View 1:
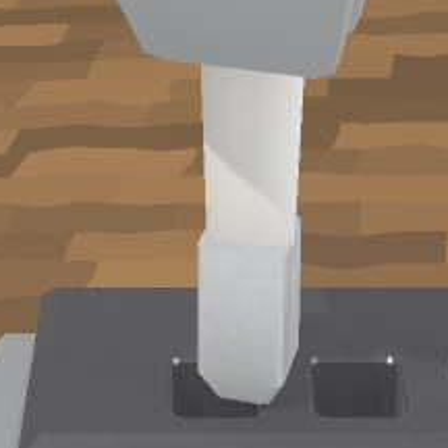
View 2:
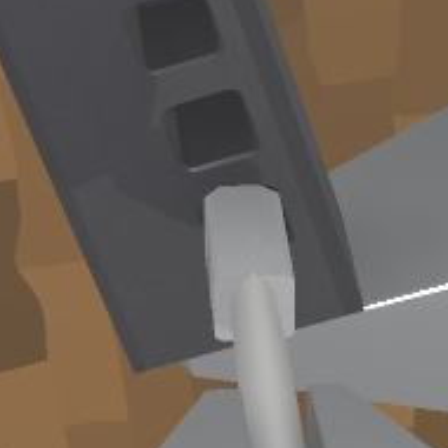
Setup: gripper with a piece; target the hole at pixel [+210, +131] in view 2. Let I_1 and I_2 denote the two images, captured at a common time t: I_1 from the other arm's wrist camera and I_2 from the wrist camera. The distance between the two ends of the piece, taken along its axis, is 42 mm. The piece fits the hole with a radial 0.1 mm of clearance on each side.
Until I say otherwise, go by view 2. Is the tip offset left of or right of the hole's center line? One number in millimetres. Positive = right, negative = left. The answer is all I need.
1.5
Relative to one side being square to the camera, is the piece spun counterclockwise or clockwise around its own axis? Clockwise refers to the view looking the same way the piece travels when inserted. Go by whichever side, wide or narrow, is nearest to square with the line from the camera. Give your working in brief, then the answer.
Across its tip, its midline runs from (215, 205) to (263, 203)
Square to the camera, that would run from (215, 207) to (263, 201)
So it's rolled about 6° clockwise
Answer: Clockwise
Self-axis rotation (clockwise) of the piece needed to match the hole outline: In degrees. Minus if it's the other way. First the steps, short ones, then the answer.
Across its tip, its midline runs from (215, 205) to (263, 203)
Matched to the hole, that would run from (216, 211) to (262, 198)
So it's rolled about 16° clockwise
Answer: -16
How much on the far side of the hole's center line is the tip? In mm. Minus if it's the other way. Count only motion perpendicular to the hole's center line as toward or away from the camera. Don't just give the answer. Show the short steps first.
View 2: tip at (239, 204), hole at (210, 131)
View 1: tip at (248, 384), hole at (357, 386)
Let g be the gap along the axis, d the offset away from view 2's camera, and s the offset to the right in view 2
s ≈ 1.5 mm
In view 2 it looks 6.8 mm out along the axis: 0.6 g + 0.8 d - 0.01 s = 6.8
In view 1 it looks -0.5 mm out along the axis: 0.81 g + 0.03 d - 0.58 s = -0.5
Solving: g = 0.1 mm, d = 8.4 mm
Answer: 8.4
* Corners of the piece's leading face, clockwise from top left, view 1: (229, 364), (281, 373), (269, 405), (215, 396)
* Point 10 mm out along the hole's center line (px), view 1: (360, 273)
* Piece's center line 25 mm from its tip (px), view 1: (251, 90)
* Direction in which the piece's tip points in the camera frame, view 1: [0.00, 0.96, 0.27]
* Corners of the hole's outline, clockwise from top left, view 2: (160, 111), (237, 88), (260, 150), (184, 172)
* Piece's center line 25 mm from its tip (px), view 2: (269, 412)
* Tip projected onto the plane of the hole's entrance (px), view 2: (239, 203)
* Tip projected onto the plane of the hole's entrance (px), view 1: (248, 386)
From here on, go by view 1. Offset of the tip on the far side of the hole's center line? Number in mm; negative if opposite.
-0.8
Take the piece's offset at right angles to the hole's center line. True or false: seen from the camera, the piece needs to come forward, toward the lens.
False
